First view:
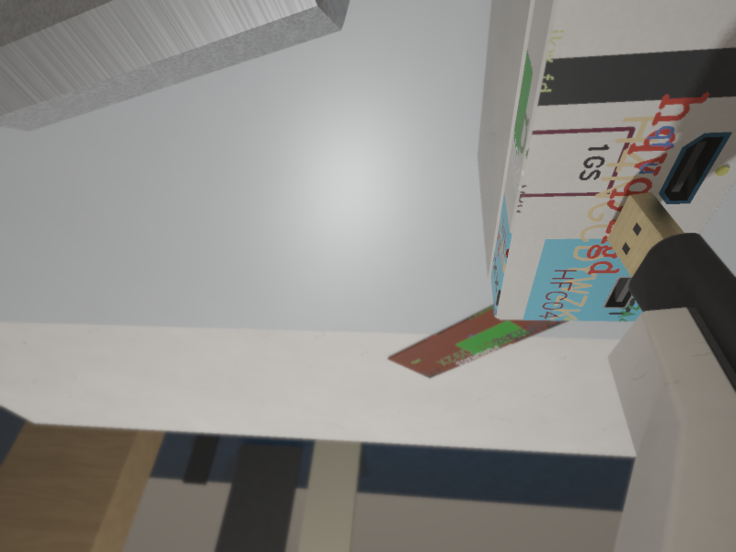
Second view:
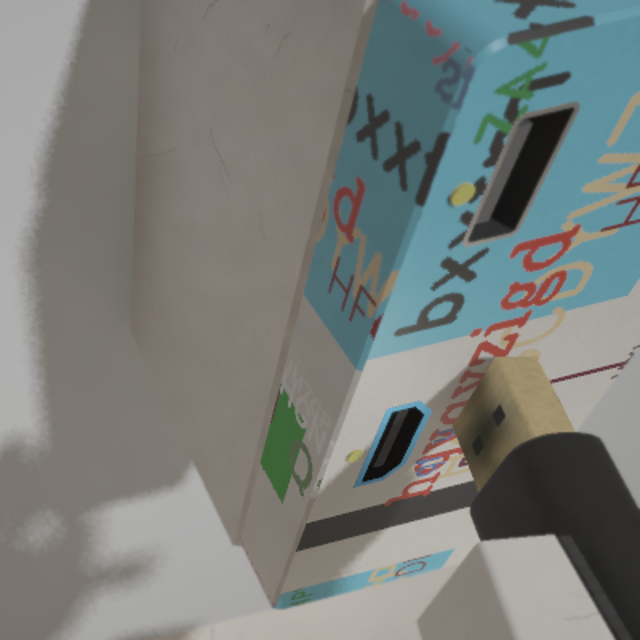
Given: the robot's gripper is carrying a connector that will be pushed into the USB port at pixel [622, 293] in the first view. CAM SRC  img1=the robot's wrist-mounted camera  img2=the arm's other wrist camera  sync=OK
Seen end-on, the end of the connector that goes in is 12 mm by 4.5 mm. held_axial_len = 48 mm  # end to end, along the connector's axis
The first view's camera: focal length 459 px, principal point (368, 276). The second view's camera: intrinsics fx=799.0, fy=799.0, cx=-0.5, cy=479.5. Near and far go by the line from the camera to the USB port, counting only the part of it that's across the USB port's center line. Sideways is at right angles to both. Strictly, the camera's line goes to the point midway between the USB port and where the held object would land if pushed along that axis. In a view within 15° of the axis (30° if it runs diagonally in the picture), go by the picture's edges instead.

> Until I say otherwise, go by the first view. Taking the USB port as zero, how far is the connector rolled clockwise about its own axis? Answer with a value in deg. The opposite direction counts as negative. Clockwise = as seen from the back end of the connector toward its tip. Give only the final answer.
+3
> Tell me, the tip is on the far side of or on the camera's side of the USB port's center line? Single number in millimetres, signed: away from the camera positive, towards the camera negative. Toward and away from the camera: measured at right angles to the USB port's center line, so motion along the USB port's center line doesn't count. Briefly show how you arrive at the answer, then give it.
The first view: tip at (627, 216), USB port at (622, 293)
The second view: tip at (491, 392), USB port at (517, 179)
Let g be the gap along the axis, d the offset away from the first view's camera, and s the offset to the right in the first view
s ≈ 5.5 mm
In the first view it looks -14.2 mm out along the axis: 0.84 g + 0.55 d - 0.01 s = -14.2
In the second view it looks 16.2 mm out along the axis: 0.81 g - 0.55 d - 0.23 s = 16.2
Solving: g = 2.0 mm, d = -28.8 mm
Final answer: -28.8
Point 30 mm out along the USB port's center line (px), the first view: (658, 413)
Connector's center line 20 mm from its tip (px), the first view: (687, 298)
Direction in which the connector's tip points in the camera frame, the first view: [-0.15, -0.77, 0.62]
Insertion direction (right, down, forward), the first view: [0.09, -0.79, 0.60]
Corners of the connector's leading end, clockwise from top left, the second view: (494, 355), (537, 354), (488, 424), (450, 425)
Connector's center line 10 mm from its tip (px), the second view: (523, 461)
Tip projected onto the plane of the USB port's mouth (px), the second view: (481, 379)
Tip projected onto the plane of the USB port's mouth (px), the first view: (625, 208)
